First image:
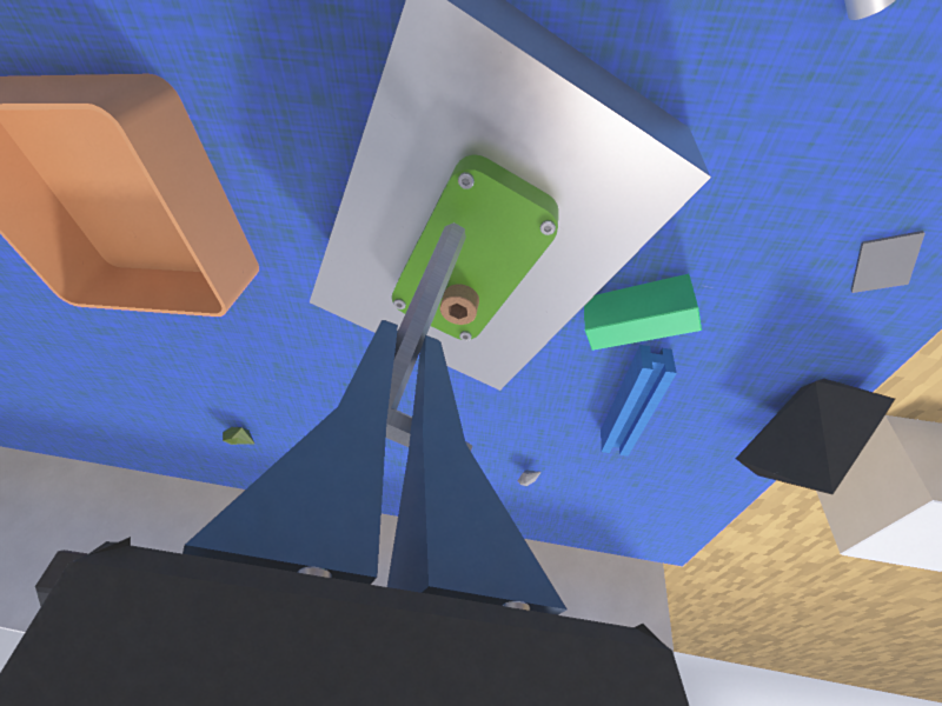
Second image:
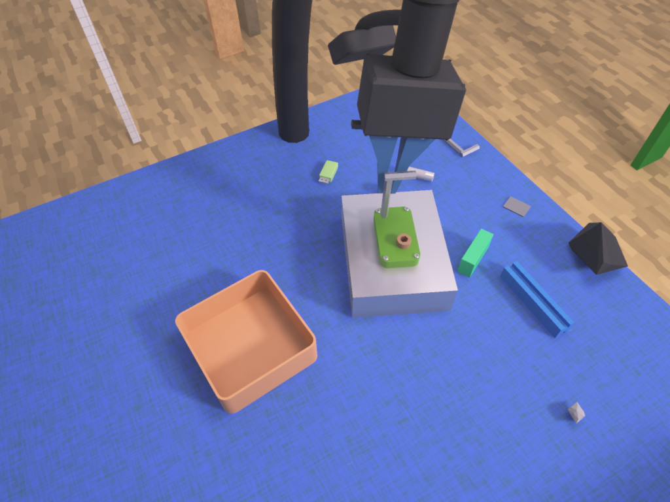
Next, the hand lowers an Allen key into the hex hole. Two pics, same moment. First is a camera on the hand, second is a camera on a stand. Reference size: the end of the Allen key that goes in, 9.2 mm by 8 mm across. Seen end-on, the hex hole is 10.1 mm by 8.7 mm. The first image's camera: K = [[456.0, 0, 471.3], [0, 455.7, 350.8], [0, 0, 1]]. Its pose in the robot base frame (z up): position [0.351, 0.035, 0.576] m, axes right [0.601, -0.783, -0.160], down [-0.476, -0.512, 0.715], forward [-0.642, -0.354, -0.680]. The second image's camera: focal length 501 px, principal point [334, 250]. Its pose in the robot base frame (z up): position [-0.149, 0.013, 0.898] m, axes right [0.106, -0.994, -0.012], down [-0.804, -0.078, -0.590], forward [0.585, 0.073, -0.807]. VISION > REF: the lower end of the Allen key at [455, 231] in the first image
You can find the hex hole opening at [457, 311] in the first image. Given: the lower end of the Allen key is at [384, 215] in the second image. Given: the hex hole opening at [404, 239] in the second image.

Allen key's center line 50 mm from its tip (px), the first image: [414, 328]
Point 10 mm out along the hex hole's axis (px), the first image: [453, 326]
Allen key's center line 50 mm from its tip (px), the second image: [386, 193]
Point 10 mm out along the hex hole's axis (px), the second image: [404, 233]
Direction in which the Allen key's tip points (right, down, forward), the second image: [0.02, 0.45, 0.89]
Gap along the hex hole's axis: 0.8 mm
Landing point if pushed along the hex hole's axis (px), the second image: [384, 216]
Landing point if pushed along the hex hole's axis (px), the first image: [456, 230]

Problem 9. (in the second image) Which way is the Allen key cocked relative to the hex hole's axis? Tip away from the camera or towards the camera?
Away

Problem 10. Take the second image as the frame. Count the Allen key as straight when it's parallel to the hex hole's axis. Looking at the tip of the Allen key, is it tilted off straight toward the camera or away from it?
Away

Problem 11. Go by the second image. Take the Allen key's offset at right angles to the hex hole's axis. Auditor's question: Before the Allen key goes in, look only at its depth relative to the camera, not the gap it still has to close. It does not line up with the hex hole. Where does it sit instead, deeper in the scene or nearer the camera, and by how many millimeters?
Deeper in the scene, 32.0 mm

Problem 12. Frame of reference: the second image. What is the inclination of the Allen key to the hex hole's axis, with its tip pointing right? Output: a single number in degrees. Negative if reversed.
-1
